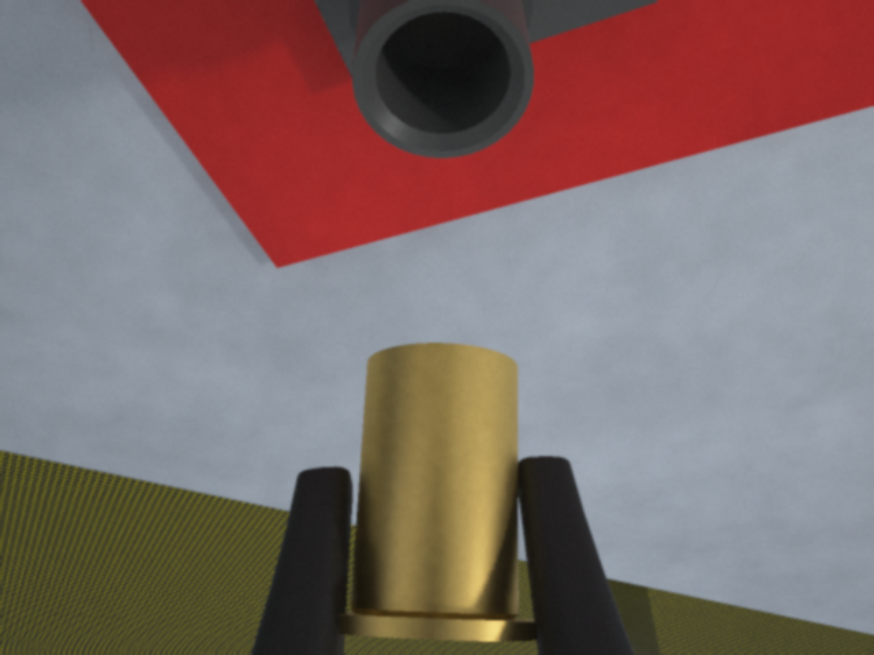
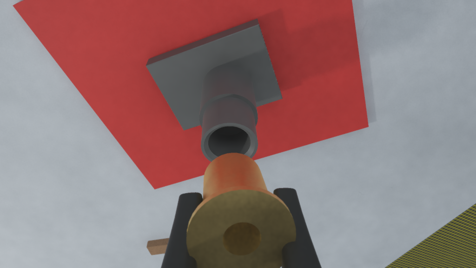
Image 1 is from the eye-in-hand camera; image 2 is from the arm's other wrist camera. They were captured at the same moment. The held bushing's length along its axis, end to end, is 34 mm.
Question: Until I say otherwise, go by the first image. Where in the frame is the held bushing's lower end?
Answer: x=442, y=367
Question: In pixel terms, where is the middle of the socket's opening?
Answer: x=443, y=84
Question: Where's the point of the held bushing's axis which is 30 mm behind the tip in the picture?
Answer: x=434, y=601
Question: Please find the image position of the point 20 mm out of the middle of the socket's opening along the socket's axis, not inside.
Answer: x=446, y=166
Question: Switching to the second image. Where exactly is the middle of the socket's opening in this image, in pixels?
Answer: x=229, y=145
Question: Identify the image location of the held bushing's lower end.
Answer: x=232, y=180
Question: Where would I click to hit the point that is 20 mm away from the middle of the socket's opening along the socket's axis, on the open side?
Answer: x=230, y=175
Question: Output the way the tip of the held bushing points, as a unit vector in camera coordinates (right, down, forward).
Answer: [-0.09, -0.30, 0.95]
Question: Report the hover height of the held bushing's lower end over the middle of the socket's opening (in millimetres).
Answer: 40.3 mm
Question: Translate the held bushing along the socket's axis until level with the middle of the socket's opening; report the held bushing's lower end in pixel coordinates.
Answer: x=230, y=115
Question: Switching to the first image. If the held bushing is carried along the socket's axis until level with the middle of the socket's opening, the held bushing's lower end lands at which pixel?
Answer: x=437, y=178
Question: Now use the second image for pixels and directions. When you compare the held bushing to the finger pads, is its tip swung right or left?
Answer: left
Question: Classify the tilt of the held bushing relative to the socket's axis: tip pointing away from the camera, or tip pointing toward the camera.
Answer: away
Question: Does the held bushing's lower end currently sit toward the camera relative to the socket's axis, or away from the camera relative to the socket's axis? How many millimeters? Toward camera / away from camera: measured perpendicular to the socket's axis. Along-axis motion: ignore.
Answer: toward, 18.1 mm
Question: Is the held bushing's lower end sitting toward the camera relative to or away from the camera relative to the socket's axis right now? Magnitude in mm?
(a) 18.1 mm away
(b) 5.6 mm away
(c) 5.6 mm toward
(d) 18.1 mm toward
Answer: d
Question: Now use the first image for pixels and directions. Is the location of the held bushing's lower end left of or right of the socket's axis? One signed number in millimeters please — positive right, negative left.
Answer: -1.3
